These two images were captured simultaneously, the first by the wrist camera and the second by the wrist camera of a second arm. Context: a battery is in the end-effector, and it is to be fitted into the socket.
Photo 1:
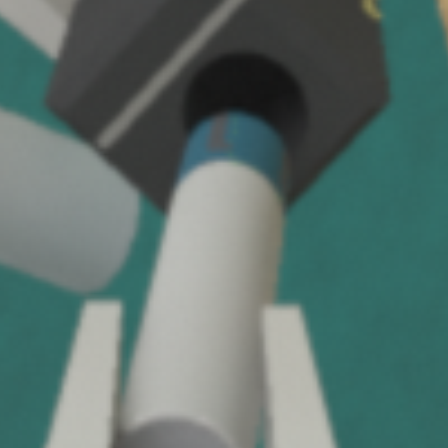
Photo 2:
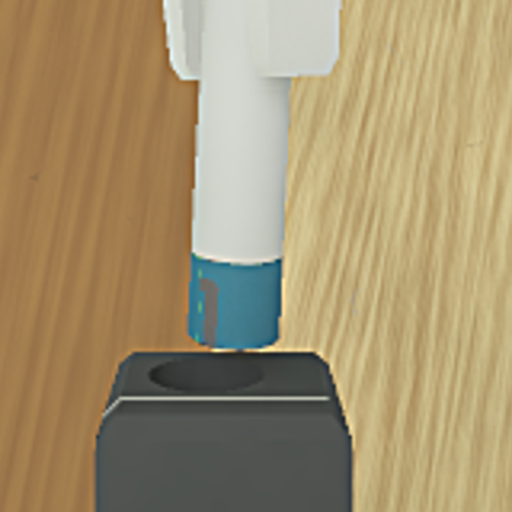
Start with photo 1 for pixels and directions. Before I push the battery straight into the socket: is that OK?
Not yet. Swing the battery's tail end 4° right, pivoting on its tip. Shift the battery 3.4 mm toward the camera. Then slide it straight in.
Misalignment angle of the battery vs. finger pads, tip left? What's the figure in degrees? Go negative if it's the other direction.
-7
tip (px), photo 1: [237, 164]
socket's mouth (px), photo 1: [245, 114]
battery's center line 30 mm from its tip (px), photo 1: [200, 358]
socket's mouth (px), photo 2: [206, 374]
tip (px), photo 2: [233, 337]
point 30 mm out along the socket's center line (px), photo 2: [207, 97]
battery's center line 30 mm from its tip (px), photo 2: [245, 67]
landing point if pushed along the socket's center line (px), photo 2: [233, 369]
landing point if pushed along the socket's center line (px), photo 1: [238, 146]
